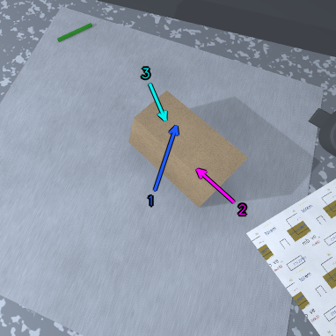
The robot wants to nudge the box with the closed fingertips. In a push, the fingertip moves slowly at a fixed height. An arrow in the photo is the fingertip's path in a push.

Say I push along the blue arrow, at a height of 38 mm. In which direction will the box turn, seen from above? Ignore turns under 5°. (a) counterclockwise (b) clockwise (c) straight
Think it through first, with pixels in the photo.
The push goes from (155, 189) to (176, 126).
In the photo, it goes mostly up.
The center of mass is at (182, 148).
The push's line passes left of the center of mass.
Pushing up, left of the center of mass, turns it clockwise.
Answer: b
